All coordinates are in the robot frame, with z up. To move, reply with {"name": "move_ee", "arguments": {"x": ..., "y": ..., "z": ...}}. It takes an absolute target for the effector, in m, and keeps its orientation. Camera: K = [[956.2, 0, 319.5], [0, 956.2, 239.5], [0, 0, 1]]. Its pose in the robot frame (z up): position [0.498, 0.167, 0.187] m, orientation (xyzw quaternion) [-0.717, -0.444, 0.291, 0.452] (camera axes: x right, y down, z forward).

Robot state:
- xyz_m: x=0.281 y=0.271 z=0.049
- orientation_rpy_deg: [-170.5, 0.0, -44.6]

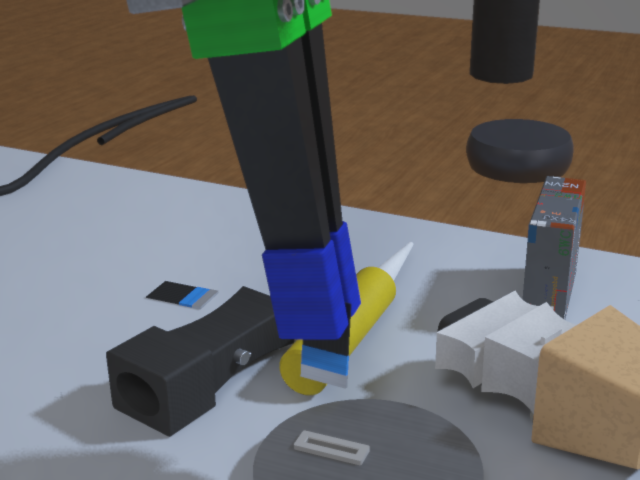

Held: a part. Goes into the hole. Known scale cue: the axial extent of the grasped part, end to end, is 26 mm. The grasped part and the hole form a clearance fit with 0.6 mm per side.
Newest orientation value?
[-170.5, 0.0, -44.6]
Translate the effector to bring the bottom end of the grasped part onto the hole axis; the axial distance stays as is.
{"name": "move_ee", "arguments": {"x": 0.283, "y": 0.273, "z": 0.049}}
